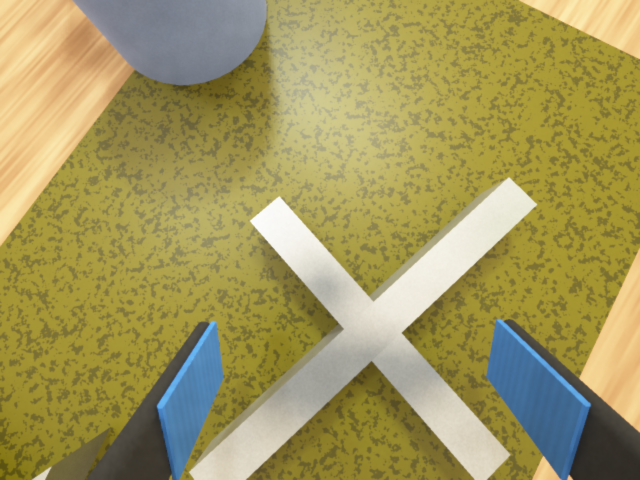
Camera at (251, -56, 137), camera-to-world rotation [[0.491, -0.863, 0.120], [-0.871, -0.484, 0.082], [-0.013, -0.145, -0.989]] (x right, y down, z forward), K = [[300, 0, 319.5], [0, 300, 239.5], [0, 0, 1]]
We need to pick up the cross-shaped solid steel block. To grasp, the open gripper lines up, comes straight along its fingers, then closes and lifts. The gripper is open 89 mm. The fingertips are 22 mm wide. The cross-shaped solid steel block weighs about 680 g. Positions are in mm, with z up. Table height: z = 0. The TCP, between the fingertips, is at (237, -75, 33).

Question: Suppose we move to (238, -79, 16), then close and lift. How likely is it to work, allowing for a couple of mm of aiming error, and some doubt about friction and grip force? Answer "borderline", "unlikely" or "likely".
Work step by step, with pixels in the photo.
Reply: Open fingertips: (244, 342) and (476, 340)
Their height above the table: 16 mm
Way in: clear.
The fingers overlap it by 11 mm from their tips.
They meet a corner or a slope.
That's too steep for friction to hold.
Answer: unlikely

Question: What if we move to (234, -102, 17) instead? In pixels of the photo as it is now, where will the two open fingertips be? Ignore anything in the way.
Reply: (291, 383) and (528, 381)

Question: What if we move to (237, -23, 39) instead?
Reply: (80, 272) and (352, 269)

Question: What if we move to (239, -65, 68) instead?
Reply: (134, 349) and (537, 347)

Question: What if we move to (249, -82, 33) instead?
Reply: (255, 328) and (522, 326)

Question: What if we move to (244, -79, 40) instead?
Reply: (234, 340) and (523, 338)
